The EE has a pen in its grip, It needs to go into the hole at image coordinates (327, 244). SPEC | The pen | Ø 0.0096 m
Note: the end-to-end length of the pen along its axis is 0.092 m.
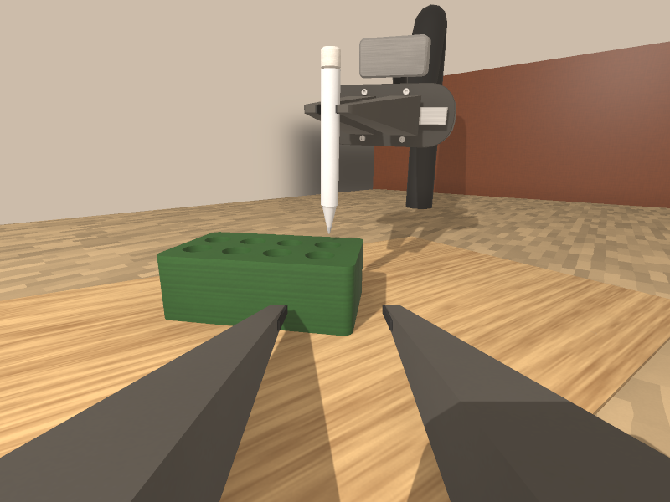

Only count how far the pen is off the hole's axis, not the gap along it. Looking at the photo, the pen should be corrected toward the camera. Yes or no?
Yes
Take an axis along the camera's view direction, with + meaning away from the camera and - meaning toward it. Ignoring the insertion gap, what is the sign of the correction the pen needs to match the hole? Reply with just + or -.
-
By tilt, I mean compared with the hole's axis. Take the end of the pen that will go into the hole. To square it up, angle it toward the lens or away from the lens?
Toward the lens
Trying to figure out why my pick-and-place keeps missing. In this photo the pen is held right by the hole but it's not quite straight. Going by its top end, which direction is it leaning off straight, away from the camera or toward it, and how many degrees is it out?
Toward the camera, 6.2°
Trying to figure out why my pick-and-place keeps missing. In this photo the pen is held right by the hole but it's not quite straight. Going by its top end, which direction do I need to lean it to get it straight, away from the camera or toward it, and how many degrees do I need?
Away from the camera, 6.2°
